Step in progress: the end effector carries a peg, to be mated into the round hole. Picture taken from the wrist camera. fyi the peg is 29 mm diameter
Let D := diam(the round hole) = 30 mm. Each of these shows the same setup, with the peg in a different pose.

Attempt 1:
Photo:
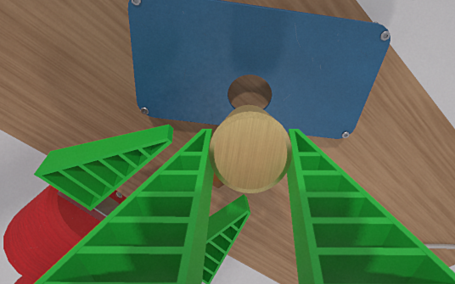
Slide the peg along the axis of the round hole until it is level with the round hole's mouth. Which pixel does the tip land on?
(249, 100)

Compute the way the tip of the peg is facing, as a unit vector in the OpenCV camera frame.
[0.00, -0.19, 0.98]

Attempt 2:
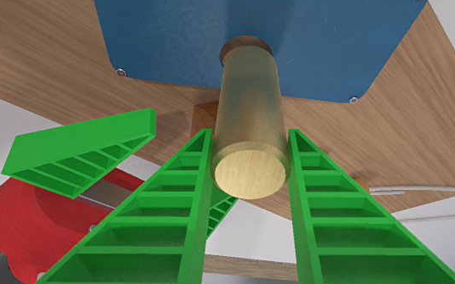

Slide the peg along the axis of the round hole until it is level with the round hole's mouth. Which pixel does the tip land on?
(250, 58)

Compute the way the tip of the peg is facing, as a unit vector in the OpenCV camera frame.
[0.01, -0.67, 0.74]
